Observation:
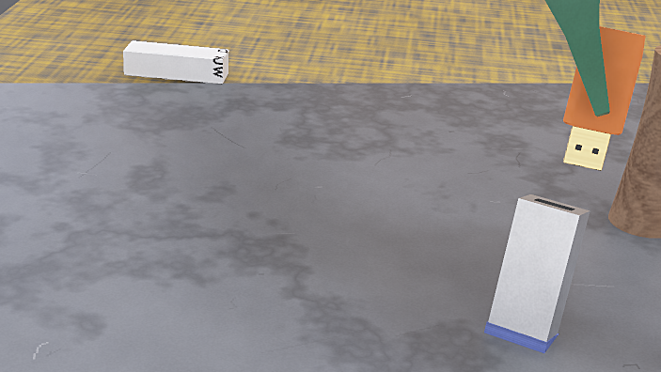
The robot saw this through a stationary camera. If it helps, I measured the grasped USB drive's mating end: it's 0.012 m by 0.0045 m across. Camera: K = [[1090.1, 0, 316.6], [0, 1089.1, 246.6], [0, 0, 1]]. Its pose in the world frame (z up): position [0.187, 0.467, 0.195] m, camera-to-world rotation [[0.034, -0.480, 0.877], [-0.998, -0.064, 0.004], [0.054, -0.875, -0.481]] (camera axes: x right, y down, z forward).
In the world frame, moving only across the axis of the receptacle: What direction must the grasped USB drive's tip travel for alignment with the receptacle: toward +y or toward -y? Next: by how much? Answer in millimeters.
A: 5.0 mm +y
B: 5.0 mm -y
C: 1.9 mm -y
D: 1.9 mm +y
A
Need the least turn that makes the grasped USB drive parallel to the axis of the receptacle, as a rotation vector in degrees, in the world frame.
[0, 0, 0]
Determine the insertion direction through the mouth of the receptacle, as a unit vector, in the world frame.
[-0.23, 0.13, -0.96]
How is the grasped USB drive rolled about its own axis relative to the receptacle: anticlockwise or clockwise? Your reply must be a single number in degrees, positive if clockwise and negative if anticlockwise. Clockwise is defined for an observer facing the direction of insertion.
-17
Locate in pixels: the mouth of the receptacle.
(554, 204)
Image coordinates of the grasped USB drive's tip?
(582, 165)
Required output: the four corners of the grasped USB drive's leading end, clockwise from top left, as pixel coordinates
(563, 160), (601, 169), (601, 171), (563, 162)
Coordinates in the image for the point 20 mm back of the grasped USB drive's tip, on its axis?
(598, 103)
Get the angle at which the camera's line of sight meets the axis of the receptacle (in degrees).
80
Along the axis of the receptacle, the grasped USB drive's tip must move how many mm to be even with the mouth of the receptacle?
14.2 mm
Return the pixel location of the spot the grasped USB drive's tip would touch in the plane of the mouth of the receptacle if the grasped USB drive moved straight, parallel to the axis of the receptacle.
(571, 208)
